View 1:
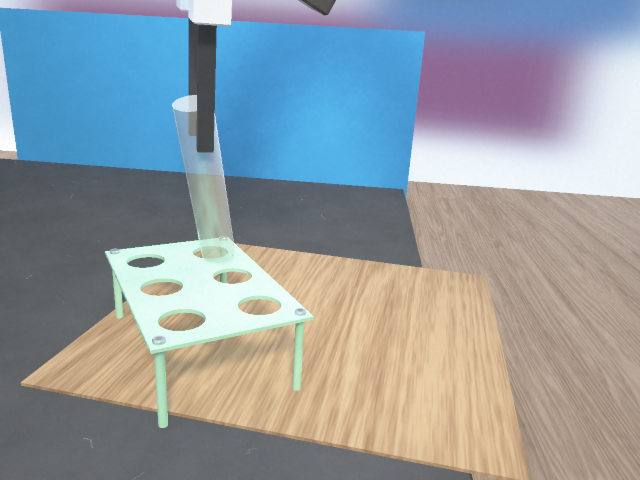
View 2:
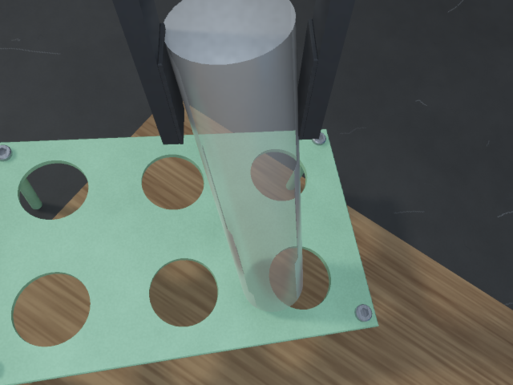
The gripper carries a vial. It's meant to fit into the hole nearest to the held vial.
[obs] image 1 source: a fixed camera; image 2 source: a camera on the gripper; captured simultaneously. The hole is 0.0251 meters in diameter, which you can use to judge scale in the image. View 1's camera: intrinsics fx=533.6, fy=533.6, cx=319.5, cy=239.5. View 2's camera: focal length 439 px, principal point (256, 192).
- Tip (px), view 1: (218, 253)
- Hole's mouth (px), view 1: (210, 252)
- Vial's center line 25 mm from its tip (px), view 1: (213, 224)
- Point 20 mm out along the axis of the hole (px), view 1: (210, 225)
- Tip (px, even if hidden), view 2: (272, 283)
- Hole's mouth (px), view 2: (300, 276)
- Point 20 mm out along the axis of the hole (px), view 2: (316, 262)
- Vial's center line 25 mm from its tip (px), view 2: (267, 252)
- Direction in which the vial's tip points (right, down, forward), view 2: [0.10, 0.57, 0.81]
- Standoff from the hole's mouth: 3.5 mm
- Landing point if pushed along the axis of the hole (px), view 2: (270, 285)
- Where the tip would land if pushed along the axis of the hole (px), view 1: (218, 257)
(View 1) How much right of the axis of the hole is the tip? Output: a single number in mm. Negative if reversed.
+5.6
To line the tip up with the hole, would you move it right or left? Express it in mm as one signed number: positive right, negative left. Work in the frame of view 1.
-5.6
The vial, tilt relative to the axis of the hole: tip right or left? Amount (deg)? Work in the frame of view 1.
7 degrees right
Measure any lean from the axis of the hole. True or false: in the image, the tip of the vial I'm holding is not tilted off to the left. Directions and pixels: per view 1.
True
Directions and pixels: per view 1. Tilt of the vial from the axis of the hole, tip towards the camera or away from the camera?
Away
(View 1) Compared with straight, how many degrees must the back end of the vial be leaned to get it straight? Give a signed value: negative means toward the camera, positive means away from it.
+18°
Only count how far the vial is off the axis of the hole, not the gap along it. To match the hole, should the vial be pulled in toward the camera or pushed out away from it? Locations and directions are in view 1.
Pushed out
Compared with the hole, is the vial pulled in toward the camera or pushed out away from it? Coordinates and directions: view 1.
Pulled in
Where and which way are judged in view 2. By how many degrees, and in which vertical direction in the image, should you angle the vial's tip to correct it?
10° up
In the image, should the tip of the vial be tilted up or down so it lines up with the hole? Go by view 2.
up
